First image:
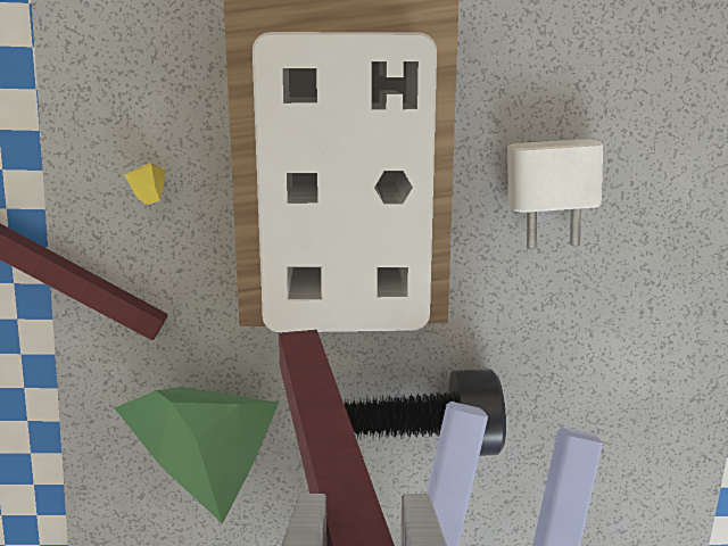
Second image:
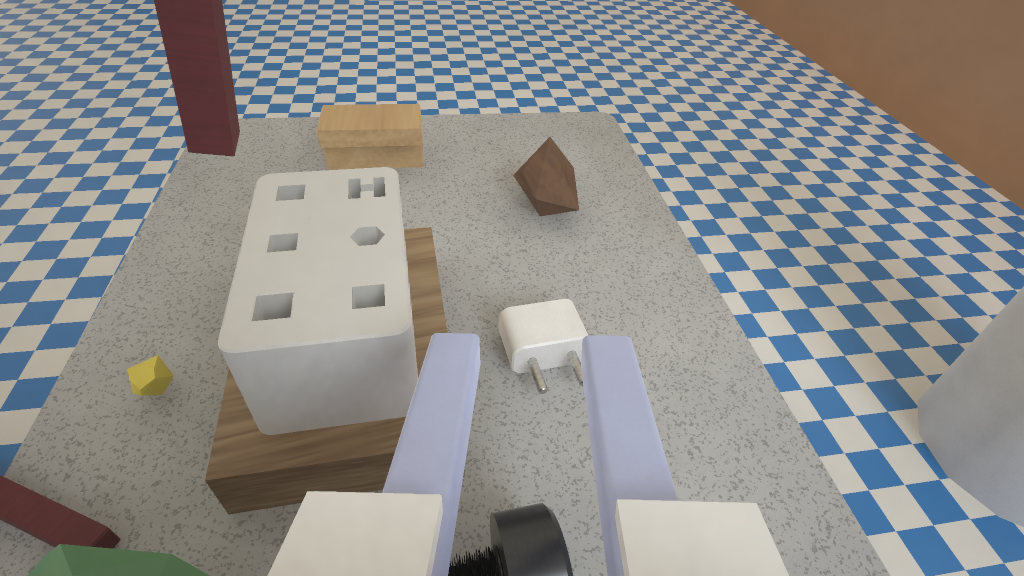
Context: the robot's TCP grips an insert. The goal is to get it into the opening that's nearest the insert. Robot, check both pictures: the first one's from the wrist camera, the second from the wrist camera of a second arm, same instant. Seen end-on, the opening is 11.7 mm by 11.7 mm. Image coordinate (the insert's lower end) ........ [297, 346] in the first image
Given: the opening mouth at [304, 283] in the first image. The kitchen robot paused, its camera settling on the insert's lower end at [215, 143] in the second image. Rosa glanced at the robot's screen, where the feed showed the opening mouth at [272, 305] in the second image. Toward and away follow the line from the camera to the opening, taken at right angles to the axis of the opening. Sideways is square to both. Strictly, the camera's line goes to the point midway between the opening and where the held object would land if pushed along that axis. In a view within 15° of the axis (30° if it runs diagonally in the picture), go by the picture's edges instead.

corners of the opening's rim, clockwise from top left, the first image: [286, 267], [321, 266], [321, 299], [287, 299]
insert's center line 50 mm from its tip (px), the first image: [331, 460]
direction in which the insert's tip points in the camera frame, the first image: [-0.22, -0.39, 0.89]
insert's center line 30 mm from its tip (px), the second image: [194, 27]
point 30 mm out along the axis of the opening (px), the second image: [247, 232]
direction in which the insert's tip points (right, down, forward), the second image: [-0.25, 0.64, 0.73]
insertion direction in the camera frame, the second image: [-0.05, 0.72, 0.69]
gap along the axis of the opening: 59 mm
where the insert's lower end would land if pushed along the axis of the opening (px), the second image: [272, 306]
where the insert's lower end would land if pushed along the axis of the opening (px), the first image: [304, 283]
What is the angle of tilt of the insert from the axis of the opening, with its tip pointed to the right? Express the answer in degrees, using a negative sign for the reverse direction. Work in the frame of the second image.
-7
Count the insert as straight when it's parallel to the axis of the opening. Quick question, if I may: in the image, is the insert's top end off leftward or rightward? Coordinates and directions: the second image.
It is off 7° rightward.
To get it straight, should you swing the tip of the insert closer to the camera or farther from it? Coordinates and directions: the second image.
closer
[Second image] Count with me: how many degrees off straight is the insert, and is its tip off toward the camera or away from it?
10 degrees, away from the camera.
